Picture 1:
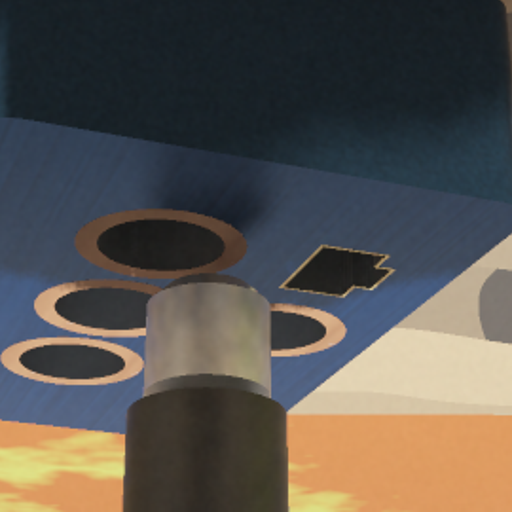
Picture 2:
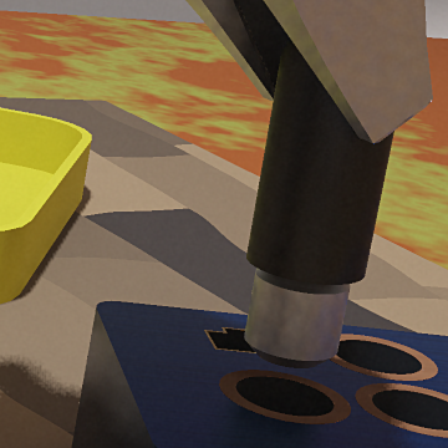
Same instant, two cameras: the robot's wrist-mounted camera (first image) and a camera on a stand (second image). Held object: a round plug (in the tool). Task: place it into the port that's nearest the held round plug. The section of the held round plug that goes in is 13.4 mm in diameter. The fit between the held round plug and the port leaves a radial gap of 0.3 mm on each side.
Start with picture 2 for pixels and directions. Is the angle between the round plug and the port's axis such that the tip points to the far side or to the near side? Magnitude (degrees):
far side, 0.7°
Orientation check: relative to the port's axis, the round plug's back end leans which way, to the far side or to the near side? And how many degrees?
near side, 0.7°
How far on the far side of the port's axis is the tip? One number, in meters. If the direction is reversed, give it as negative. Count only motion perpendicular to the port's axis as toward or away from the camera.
0.006
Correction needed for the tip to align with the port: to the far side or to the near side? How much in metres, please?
near side, 0.006 m
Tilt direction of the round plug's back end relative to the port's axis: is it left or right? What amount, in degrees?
left, 1.9°
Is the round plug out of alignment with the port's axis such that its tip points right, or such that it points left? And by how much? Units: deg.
right, 1.9°
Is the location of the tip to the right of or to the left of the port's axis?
left
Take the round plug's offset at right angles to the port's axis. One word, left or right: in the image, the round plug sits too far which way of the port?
left
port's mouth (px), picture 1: (161, 245)
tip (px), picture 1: (208, 291)
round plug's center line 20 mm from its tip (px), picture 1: (206, 473)
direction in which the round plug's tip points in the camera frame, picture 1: [0.00, -0.84, 0.55]
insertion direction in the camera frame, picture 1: [0.01, -0.86, 0.52]
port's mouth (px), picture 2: (284, 396)
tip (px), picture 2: (288, 356)
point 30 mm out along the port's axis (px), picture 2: (330, 194)
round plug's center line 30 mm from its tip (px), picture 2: (325, 155)
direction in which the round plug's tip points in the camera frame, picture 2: [-0.09, 0.93, 0.36]
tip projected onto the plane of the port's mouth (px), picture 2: (282, 380)
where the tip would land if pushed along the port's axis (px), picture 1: (209, 257)
